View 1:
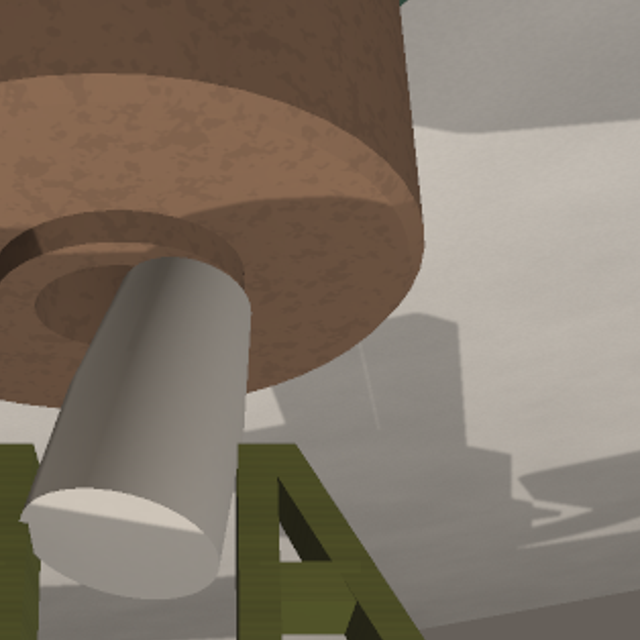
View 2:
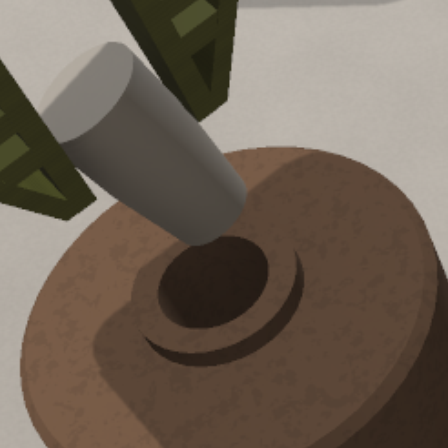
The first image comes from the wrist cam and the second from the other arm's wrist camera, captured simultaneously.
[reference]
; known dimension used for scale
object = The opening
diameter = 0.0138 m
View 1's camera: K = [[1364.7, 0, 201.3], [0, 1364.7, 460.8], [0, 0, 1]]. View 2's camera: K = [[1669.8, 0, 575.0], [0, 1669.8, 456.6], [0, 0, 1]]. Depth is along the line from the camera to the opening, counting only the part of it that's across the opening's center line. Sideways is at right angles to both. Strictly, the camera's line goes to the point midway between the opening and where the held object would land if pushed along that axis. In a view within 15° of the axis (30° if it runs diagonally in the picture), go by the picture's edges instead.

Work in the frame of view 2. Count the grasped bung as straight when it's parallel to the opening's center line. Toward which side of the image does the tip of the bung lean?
Right
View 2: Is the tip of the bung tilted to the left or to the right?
The tip is tilted to the right.
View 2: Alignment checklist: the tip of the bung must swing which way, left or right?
left
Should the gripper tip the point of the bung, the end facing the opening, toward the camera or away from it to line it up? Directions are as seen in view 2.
Away from it
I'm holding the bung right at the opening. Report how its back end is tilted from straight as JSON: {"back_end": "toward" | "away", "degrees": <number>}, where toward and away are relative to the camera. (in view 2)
{"back_end": "away", "degrees": 10}
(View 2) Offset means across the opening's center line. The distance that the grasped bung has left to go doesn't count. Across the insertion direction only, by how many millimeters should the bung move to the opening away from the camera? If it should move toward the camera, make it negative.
-7 mm
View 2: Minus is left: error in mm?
4 mm
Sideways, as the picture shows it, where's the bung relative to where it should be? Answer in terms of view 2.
Too far right
